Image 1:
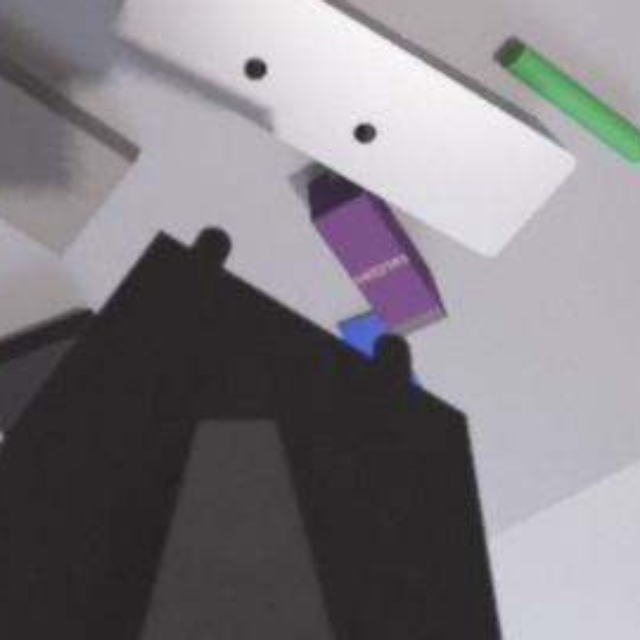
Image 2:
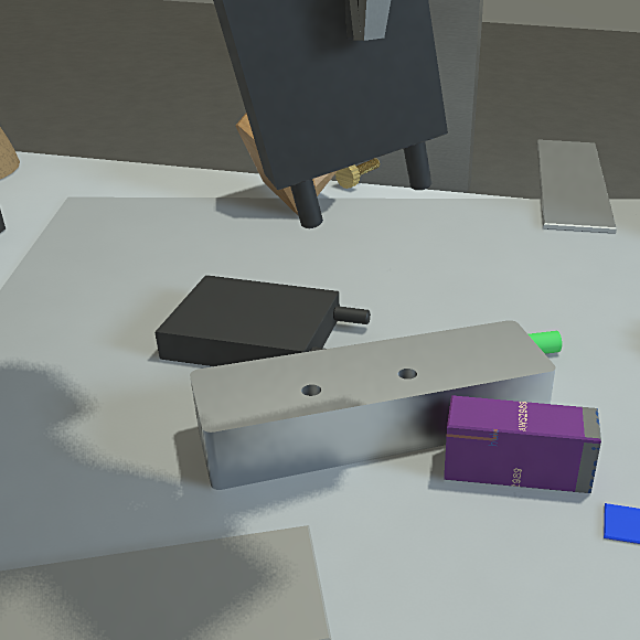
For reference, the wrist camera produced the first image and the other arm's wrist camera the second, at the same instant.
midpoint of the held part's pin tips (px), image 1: [302, 293]
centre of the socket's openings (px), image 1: [310, 101]
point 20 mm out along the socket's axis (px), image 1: [314, 133]
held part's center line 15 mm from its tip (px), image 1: [289, 349]
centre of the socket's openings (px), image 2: [360, 381]
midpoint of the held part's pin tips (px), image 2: [367, 205]
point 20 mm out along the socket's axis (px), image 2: [359, 331]
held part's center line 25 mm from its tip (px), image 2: [349, 119]
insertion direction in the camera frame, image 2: [-0.03, 0.81, 0.58]
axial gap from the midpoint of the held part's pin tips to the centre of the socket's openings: 67 mm
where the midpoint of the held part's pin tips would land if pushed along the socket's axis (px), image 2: [369, 396]
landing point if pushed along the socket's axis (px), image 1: [294, 128]
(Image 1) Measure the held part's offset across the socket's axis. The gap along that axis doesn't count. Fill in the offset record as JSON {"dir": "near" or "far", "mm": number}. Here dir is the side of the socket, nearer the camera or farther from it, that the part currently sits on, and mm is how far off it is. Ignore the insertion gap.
{"dir": "far", "mm": 7}
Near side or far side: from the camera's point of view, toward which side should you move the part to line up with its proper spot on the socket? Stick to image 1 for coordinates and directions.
Near side
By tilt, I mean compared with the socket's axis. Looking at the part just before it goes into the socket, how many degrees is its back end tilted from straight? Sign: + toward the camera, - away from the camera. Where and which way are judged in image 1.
+8°
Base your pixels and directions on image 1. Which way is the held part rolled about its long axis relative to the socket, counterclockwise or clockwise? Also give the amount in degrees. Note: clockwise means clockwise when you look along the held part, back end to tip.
4° counterclockwise
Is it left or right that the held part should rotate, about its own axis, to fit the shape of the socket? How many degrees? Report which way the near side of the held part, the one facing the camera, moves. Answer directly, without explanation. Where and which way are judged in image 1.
4° right
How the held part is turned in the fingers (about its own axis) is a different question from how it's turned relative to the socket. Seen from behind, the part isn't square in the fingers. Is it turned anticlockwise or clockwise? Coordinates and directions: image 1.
clockwise
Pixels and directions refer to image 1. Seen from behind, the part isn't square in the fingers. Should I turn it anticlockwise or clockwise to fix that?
anticlockwise
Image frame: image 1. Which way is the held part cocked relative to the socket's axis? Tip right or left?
right
